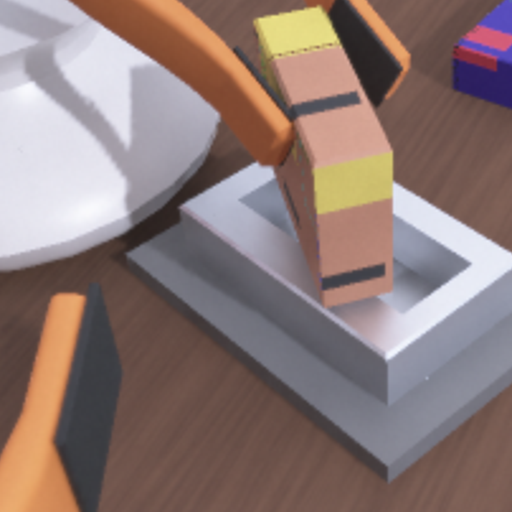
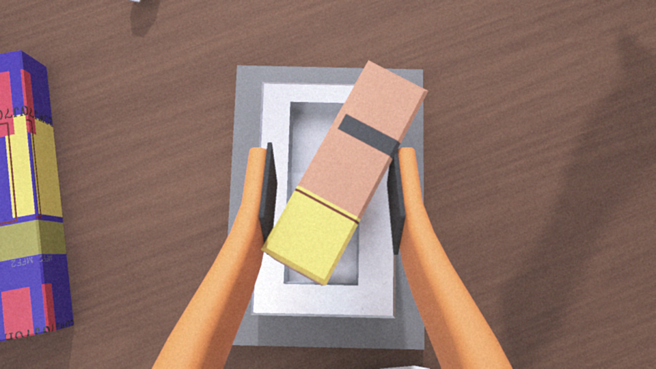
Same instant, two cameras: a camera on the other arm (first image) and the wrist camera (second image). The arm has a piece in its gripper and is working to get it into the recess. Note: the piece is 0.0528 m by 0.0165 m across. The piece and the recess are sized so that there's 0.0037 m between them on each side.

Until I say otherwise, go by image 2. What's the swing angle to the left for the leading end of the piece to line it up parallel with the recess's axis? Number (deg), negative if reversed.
-2
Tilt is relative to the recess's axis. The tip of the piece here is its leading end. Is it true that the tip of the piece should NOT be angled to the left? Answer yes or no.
yes
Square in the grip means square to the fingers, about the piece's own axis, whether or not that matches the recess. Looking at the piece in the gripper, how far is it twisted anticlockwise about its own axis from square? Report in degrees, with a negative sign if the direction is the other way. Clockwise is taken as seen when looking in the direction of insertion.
-28
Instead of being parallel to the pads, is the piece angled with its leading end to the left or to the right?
Left
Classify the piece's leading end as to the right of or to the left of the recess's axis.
Right
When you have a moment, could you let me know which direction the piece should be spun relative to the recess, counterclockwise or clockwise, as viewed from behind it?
Counterclockwise
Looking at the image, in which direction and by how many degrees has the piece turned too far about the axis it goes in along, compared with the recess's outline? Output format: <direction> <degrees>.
clockwise 27
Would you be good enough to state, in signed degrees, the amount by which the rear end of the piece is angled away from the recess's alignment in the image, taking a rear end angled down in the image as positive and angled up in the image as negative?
-4°
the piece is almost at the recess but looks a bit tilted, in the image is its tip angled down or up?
its tip is angled down.
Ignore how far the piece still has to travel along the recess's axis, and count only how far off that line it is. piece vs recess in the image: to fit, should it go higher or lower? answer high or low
high
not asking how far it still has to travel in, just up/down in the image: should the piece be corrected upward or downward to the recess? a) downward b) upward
b
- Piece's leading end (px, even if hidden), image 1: (328, 225)
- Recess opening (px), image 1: (350, 230)
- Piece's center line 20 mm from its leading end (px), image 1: (323, 162)
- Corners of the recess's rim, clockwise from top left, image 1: (237, 199), (306, 158), (473, 263), (402, 314)
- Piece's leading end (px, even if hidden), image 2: (338, 199)
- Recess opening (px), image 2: (323, 191)
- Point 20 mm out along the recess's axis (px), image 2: (322, 181)
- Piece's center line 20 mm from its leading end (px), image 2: (342, 186)
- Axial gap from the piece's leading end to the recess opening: 3 mm
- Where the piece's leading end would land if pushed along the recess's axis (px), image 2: (338, 200)
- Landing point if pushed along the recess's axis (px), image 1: (328, 234)
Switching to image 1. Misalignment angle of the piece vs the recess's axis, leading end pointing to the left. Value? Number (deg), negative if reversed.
1
